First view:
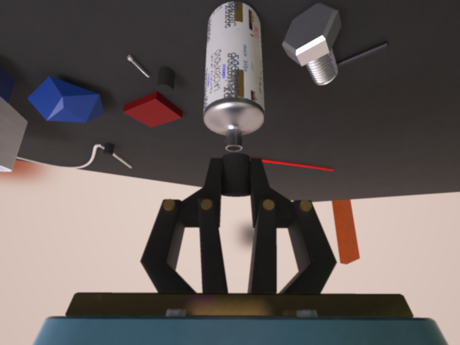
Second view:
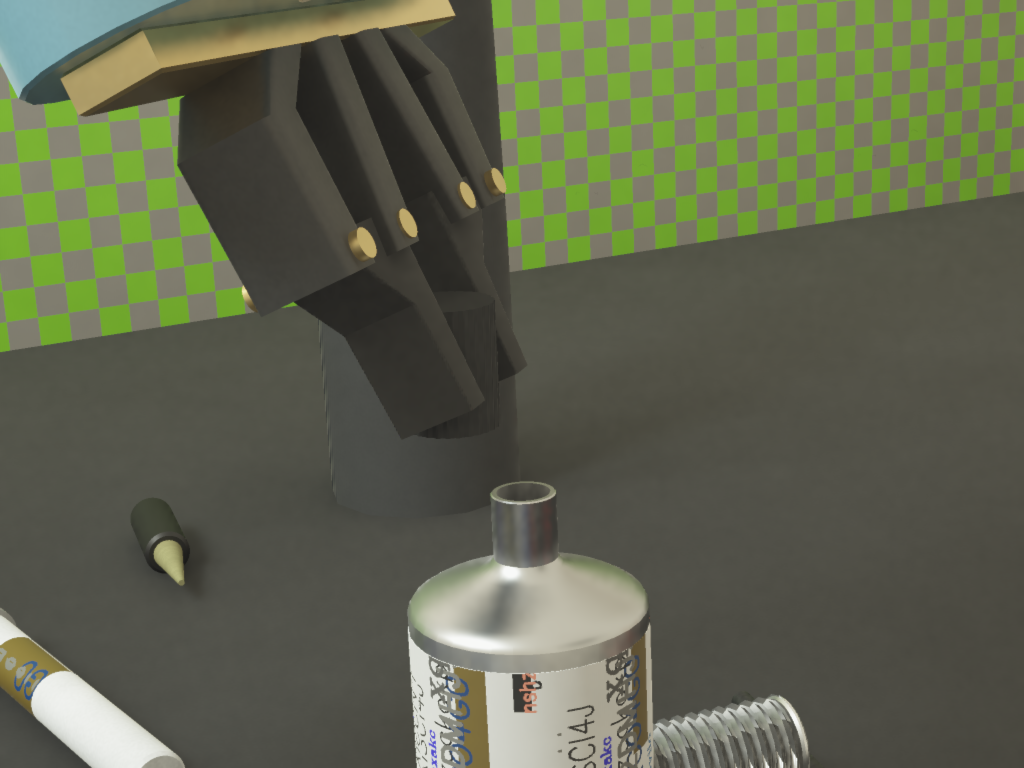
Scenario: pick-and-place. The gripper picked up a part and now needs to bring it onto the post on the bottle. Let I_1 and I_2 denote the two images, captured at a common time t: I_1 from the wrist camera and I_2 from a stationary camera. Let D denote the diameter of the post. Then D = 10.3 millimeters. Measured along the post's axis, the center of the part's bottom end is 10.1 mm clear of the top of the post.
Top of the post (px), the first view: [233, 148]
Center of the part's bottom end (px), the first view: [235, 157]
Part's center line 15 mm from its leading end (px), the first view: [235, 185]
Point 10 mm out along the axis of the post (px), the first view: [233, 164]
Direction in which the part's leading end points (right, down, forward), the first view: [0.01, -0.97, 0.26]
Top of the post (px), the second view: [523, 491]
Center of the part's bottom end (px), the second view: [452, 424]
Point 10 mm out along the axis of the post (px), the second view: [520, 430]
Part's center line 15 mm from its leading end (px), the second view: [447, 332]
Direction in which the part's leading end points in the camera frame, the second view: [0.04, 0.96, 0.27]
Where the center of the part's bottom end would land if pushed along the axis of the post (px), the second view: [456, 485]
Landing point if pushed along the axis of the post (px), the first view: [235, 140]
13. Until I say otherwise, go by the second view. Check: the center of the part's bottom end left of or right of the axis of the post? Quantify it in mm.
Left, 10.5 mm
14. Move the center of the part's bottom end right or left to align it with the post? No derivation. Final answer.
Right
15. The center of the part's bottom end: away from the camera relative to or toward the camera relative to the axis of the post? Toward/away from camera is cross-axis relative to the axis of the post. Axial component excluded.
Away
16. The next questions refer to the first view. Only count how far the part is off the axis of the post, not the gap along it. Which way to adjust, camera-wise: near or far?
Far.
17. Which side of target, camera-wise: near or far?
Near.
